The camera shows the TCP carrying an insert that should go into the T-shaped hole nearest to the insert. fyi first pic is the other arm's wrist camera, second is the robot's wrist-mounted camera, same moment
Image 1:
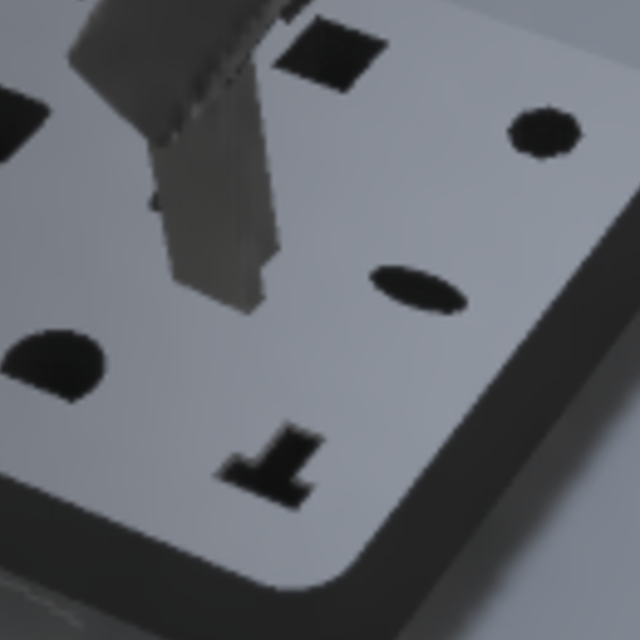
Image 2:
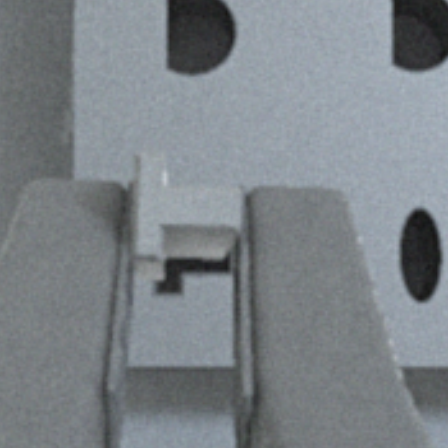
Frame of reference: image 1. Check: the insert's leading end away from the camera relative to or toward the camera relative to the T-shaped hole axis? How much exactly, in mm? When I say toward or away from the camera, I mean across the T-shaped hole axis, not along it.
1.3 mm toward
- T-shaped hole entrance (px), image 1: [280, 461]
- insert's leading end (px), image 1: [238, 274]
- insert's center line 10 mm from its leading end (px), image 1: [225, 189]
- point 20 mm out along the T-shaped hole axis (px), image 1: [250, 315]
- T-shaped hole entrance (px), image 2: [192, 256]
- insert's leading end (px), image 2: [182, 240]
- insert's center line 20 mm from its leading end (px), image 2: [184, 227]
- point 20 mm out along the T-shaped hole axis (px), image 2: [193, 240]
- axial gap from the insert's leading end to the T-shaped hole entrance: 26.4 mm
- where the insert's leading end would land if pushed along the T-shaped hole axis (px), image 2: [183, 260]
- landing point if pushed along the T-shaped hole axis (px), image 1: [278, 471]
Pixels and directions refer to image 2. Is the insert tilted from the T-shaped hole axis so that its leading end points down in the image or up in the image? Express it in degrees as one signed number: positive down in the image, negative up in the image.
-2
